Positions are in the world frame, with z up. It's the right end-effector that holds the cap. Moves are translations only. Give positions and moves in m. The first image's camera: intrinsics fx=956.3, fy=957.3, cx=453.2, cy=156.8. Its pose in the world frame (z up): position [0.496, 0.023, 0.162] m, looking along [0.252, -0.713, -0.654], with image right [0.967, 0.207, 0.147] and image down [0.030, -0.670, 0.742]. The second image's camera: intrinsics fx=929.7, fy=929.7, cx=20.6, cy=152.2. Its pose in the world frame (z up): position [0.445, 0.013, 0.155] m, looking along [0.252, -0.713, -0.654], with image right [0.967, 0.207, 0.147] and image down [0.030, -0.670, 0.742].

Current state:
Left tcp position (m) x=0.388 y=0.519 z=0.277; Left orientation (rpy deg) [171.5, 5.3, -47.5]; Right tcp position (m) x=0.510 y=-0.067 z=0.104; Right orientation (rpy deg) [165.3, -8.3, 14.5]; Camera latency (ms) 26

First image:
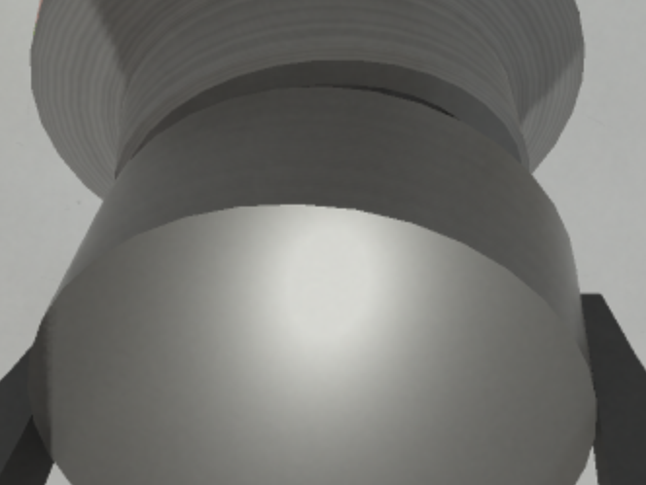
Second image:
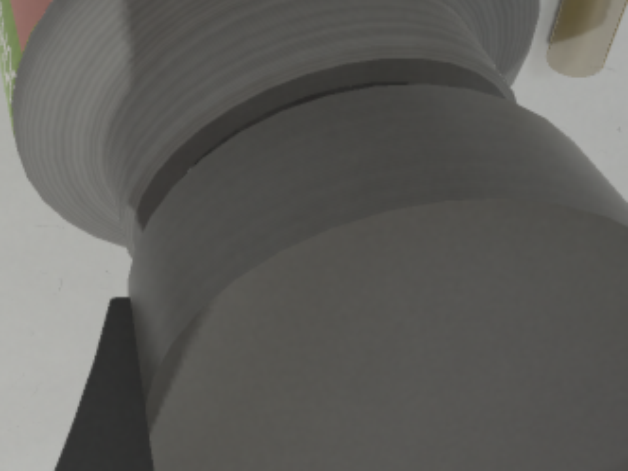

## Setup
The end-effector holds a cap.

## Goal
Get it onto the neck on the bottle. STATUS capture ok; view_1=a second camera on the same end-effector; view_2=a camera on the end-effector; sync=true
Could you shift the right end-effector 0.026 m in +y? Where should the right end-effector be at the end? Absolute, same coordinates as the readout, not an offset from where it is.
x=0.510 y=-0.041 z=0.104
